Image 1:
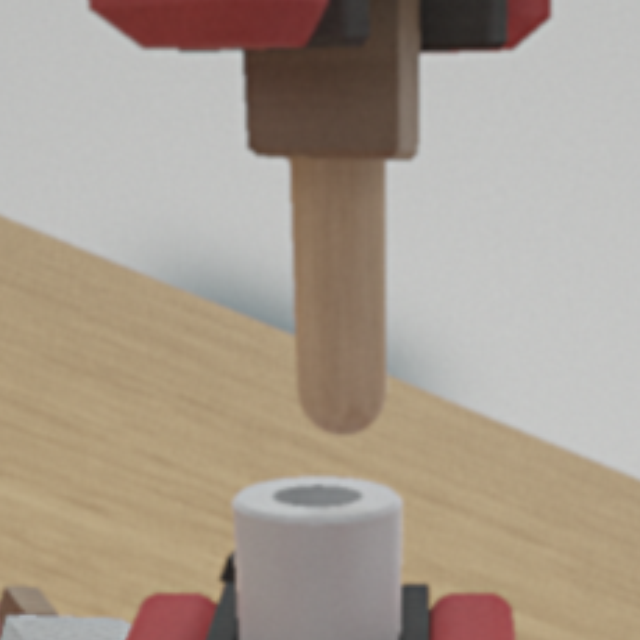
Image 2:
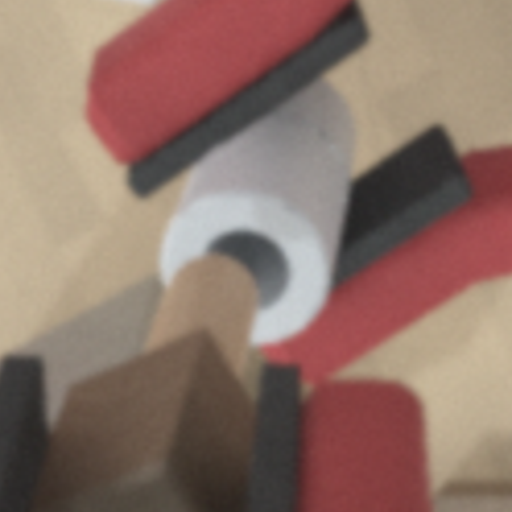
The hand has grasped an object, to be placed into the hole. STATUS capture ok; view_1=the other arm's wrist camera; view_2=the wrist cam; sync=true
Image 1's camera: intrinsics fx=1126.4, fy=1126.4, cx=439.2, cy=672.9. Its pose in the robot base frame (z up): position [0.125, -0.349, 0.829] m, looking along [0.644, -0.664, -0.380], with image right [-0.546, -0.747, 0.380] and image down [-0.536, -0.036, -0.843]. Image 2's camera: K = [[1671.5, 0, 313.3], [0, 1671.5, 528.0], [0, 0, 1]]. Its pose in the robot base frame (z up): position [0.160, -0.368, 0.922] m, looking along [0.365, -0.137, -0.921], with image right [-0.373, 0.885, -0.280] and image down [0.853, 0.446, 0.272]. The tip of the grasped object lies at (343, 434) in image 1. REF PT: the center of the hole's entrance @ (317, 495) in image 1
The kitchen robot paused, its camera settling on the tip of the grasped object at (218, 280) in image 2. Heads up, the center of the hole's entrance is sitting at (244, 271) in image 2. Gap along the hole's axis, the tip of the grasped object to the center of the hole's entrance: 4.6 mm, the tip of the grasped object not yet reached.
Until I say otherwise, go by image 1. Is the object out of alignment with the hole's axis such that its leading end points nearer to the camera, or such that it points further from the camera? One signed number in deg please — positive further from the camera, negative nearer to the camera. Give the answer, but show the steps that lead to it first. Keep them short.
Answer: If it were straight, the object would be seen about 79° from end-on
It's seen about 78° from end-on
Its tail end leans 79 - 78 = 1° nearer to the camera, so its leading end points further from the camera
=> 1
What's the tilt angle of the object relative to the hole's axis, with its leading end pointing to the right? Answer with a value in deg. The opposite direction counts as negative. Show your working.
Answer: Leading end at (343, 434)
20 mm back along its center line: (337, 130)
If it were straight, that would be at (339, 131)
The difference has a component of 2.1 px to the left
At about 15.19 px/mm, that's 2.1 / 15.19 = 0.1 mm
Its tail end leans asin(0.1 / 20) = 0° that way
=> 0
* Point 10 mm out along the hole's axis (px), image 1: (314, 357)
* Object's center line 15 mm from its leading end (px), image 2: (186, 387)
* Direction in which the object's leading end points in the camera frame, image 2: [0.09, -0.57, 0.81]
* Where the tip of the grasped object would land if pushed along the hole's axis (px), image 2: (227, 252)
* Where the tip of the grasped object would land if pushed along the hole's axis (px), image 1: (344, 495)
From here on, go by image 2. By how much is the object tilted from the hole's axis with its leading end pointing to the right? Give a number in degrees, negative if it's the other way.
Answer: -1
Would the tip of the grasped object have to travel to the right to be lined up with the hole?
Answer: Yes
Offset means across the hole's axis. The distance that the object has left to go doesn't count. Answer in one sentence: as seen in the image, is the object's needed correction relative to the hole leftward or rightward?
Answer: Its needed correction is rightward.
